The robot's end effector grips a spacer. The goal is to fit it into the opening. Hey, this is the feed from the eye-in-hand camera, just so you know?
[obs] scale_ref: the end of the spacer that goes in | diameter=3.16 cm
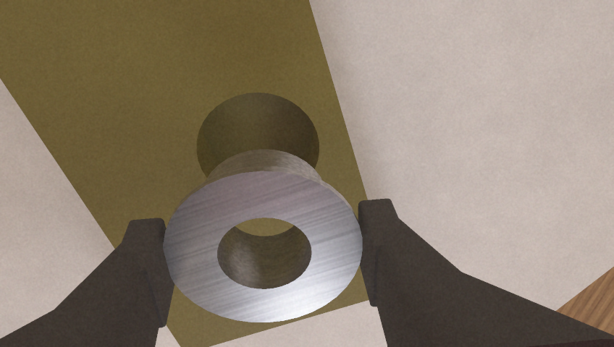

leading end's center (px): (264, 204)
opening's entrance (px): (258, 151)
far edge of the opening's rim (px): (259, 202)
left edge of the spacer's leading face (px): (200, 204)
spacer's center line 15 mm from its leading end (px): (264, 243)
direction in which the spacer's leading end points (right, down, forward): [-0.08, -0.53, 0.85]
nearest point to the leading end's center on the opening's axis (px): (258, 197)
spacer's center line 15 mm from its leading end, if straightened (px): (265, 241)
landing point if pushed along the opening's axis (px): (264, 157)

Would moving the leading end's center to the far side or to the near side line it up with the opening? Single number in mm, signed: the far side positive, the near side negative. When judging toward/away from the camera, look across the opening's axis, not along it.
-2.0

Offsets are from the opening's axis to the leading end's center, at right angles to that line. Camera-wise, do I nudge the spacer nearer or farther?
nearer
